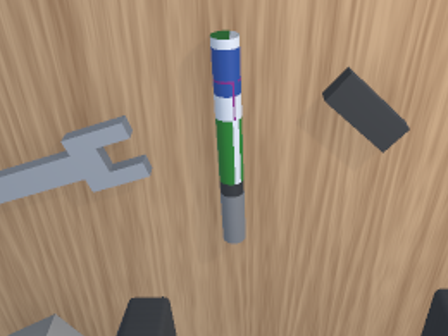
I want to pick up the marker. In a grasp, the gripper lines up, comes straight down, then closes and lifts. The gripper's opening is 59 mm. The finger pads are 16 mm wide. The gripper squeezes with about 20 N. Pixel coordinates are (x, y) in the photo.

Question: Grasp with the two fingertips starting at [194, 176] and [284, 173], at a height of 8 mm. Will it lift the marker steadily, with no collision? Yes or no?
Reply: Yes
